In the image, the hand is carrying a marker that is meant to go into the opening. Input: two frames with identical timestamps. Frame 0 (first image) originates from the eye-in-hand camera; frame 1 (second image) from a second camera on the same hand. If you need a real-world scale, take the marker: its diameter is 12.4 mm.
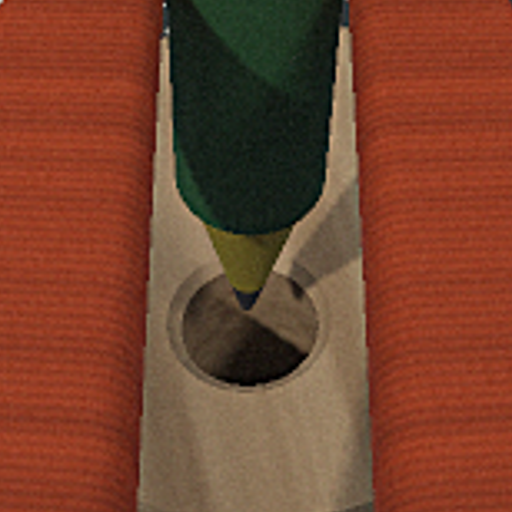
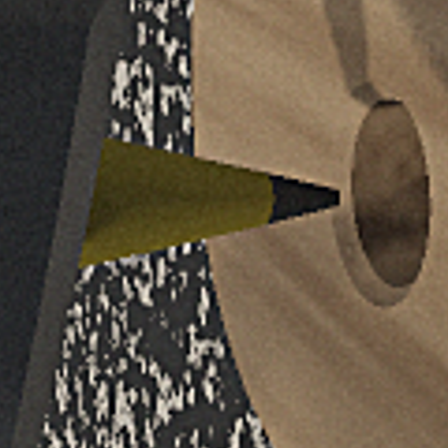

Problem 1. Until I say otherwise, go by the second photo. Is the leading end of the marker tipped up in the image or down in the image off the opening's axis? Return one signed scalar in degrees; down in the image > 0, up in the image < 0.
+4
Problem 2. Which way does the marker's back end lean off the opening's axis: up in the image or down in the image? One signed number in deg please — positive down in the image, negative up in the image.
-4
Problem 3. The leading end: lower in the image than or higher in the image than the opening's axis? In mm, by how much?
0.0 mm
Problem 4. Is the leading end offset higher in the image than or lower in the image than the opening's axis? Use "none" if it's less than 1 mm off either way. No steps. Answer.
none
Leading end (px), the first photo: (247, 304)
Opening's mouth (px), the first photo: (248, 320)
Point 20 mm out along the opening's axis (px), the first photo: (233, 215)
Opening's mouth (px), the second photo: (376, 194)
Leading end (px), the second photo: (336, 197)
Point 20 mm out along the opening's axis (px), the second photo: (114, 216)
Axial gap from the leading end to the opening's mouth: 3.3 mm
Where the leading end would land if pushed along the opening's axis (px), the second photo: (377, 194)
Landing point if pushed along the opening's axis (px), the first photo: (249, 320)
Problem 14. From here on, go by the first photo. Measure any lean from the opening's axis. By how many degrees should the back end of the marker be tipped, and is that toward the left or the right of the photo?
4°, toward the left.
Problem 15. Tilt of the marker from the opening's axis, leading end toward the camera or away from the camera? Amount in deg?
1 deg away
